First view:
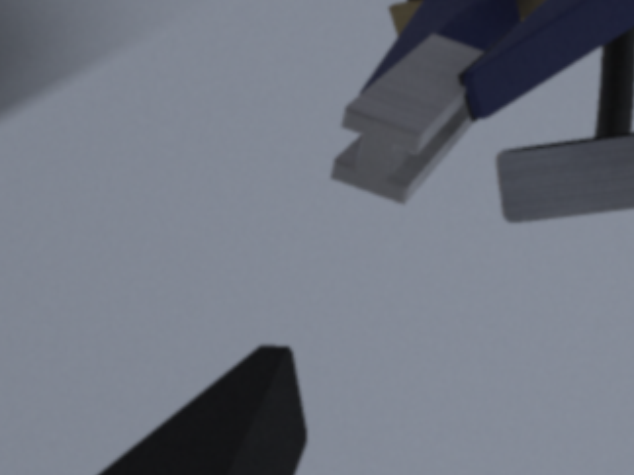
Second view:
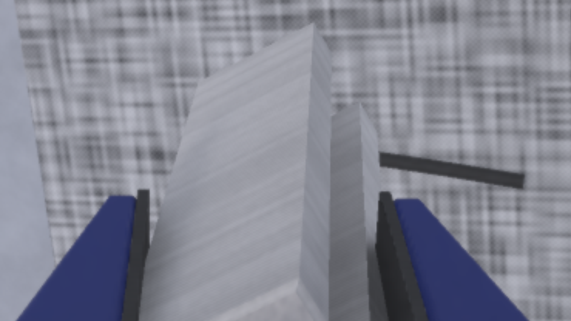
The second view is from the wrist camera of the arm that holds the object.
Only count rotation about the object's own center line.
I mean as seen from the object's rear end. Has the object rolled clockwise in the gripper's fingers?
no

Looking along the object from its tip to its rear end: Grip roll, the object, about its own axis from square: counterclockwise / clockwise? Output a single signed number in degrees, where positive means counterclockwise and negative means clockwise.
-31.4

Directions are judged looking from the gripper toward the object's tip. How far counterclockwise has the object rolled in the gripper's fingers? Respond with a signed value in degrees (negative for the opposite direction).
31.4
